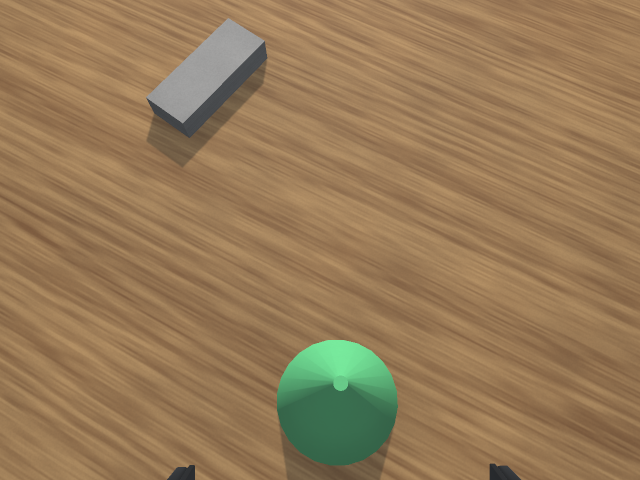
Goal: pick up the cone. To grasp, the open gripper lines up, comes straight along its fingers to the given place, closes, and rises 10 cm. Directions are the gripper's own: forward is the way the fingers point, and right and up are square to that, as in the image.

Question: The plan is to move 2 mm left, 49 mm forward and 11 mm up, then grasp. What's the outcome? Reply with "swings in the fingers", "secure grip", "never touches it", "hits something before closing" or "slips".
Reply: secure grip
